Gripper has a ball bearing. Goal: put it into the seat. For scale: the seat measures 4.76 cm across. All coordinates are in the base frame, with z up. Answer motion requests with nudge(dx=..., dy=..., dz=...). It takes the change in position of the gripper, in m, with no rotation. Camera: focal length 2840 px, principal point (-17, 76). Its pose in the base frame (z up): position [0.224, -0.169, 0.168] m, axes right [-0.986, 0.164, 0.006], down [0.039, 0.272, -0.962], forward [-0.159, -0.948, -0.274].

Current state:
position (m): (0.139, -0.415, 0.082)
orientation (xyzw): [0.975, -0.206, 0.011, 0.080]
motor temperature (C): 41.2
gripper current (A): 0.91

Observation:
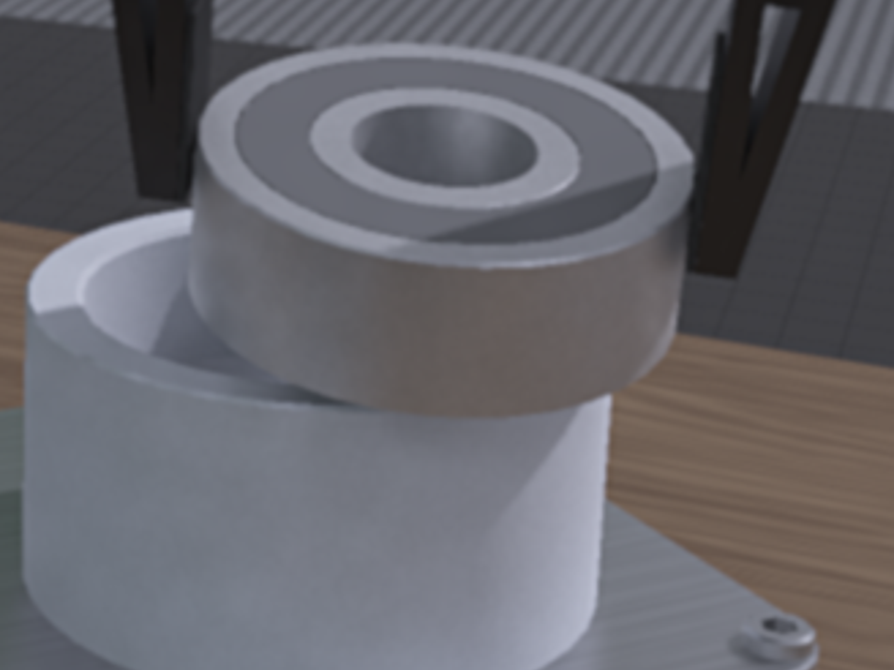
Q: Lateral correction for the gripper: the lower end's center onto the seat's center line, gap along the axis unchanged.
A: nudge(dx=0.007, dy=-0.013, dz=0.000)
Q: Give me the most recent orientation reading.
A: [0.975, -0.206, 0.011, 0.080]
